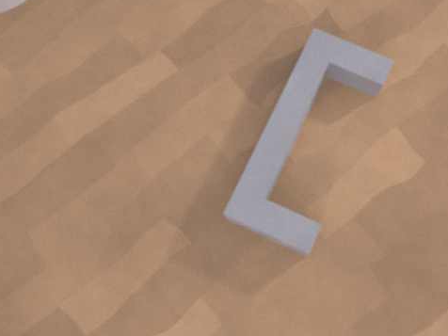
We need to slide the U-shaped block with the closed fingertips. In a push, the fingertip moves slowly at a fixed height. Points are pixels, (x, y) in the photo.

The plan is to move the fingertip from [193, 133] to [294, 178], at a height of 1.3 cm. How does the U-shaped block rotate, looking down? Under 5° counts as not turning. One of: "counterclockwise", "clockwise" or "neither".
counterclockwise
